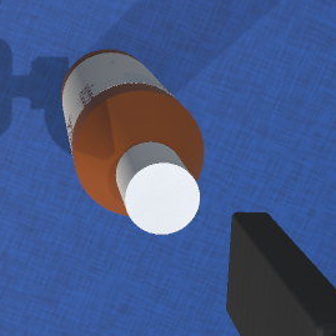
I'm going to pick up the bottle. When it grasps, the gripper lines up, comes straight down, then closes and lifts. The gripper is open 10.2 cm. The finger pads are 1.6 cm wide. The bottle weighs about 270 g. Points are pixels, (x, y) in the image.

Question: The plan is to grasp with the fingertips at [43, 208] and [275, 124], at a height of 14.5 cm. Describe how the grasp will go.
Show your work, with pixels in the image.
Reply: Way in: clear.
The fingers overlap it by 2.7 cm from their tips.
Width at the pads: 2.8 cm
Once gripped, the pads press on it head-on.
Weight: about 270 g
Center of mass: [123, 124], 0.1 cm horizontally from the middle of where it's gripped
The pads can hold that.
Answer: It's held firmly, and lifts cleanly.
